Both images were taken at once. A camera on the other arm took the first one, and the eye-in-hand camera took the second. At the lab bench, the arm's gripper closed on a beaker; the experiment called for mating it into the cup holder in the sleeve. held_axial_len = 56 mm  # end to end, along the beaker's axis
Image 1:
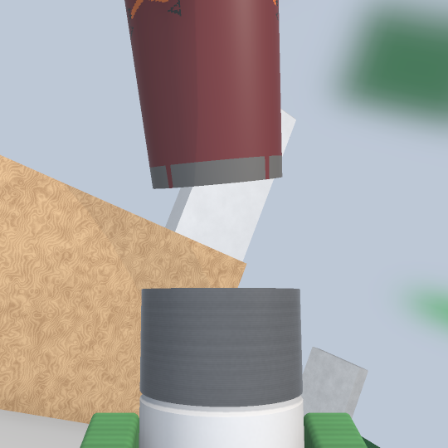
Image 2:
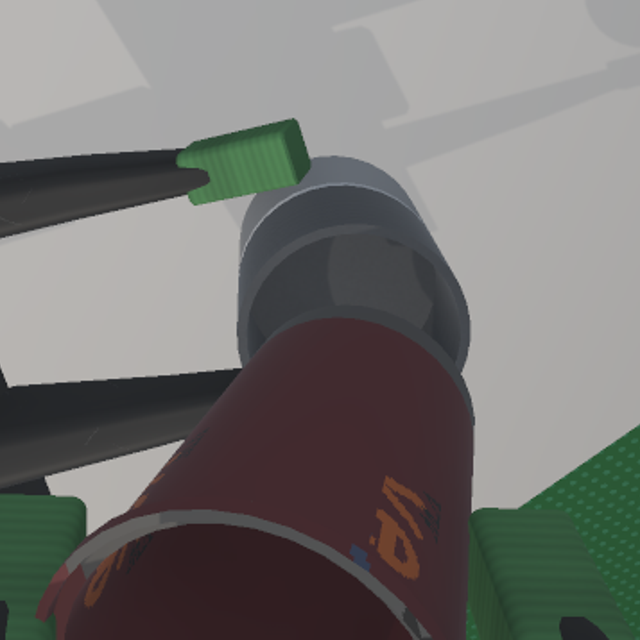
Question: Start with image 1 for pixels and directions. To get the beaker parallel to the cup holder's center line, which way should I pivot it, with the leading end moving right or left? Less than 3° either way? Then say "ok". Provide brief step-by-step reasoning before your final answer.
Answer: Leading end at (217, 182)
30 mm back along its center line: (206, 56)
If it were straight, that would be at (216, 68)
The difference has a component of 9.8 px left
At about 4.04 px/mm, that's 9.8 / 4.04 = 2.4 mm
Its back end leans asin(2.4 / 30) = 5° that way, so its leading end points right
Answer: left

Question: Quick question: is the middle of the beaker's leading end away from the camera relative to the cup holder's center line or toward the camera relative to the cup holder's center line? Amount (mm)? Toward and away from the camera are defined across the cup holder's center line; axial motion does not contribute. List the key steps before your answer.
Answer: Image 1: leading end at (217, 182), cup holder at (220, 289)
Image 2: leading end at (356, 414), cup holder at (353, 335)
Let g be the gap along the axis, d the offset away from image 1's camera, and s the offset to the right in image 1
s ≈ -0.6 mm
In image 1 it looks 26.3 mm out along the axis: 1.0 g - 0.02 d = 26.3
In image 2 it looks -2.3 mm across the axis (right is positive): 1.0 d + 0.02 s = -2.3
Solving: g = 26.3 mm, d = -2.3 mm
Answer: toward, 2.3 mm

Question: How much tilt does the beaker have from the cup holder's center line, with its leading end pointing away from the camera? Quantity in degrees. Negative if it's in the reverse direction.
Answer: 16

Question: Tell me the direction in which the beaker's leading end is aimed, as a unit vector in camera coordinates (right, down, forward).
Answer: [0.09, 0.99, 0.14]

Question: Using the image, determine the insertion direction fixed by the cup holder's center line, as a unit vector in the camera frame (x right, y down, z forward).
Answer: [0.00, 0.99, -0.13]

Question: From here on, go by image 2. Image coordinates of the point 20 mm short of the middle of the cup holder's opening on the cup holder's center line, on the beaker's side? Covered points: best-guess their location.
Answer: (367, 393)

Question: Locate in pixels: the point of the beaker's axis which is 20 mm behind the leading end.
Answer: (326, 492)

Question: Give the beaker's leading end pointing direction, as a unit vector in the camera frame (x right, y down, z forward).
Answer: [0.29, -0.19, 0.94]

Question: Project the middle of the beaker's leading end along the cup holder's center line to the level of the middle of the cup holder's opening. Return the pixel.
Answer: (339, 335)

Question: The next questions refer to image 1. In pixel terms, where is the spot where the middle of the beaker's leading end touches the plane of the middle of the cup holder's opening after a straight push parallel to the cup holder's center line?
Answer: (217, 289)
